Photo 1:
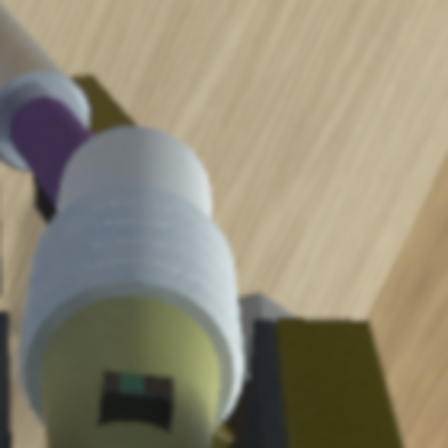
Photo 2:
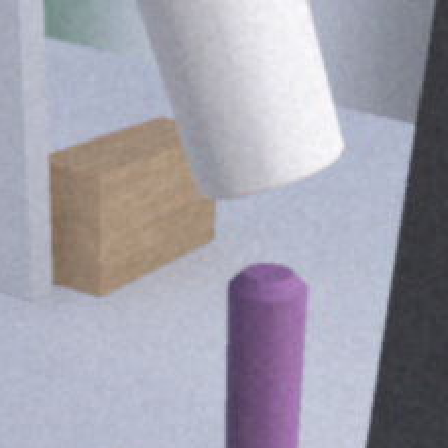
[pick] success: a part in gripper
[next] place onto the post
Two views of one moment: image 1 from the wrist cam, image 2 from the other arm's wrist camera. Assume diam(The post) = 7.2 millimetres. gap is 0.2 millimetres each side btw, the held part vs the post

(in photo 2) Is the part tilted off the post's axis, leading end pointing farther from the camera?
no
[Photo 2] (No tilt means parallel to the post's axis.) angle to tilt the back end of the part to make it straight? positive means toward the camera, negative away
+2°
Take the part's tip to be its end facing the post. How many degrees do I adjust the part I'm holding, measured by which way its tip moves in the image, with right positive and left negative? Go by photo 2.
-20°
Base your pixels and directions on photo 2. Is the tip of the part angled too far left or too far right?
Too far right
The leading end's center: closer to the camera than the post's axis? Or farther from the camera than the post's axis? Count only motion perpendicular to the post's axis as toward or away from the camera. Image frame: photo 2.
farther
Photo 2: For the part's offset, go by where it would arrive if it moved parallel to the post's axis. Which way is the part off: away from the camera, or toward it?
away
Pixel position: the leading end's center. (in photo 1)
(135, 196)
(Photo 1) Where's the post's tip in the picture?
(112, 216)
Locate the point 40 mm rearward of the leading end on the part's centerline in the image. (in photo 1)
(129, 417)
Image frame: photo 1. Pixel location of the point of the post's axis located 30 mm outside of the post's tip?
(231, 365)
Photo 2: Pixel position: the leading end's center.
(271, 170)
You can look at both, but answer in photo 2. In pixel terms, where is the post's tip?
(268, 271)
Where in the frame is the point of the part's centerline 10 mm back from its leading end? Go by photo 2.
(235, 49)
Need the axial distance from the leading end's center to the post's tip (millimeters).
7.1 mm
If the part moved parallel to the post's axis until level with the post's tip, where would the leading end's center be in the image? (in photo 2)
(267, 251)
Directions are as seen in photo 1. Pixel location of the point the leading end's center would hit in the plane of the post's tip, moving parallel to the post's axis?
(109, 165)
